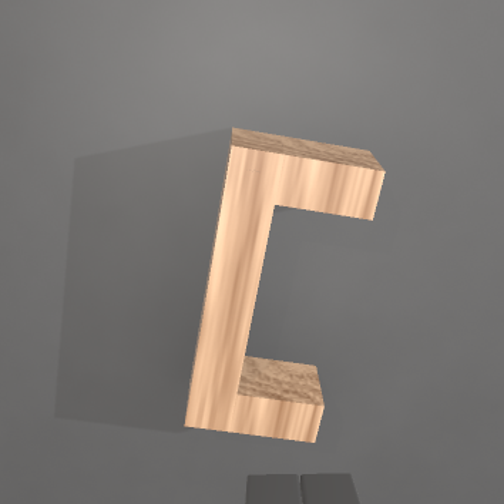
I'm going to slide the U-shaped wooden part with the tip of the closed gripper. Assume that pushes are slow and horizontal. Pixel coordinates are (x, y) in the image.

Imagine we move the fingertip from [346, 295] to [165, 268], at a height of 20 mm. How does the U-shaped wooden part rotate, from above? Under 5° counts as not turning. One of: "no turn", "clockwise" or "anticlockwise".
anticlockwise
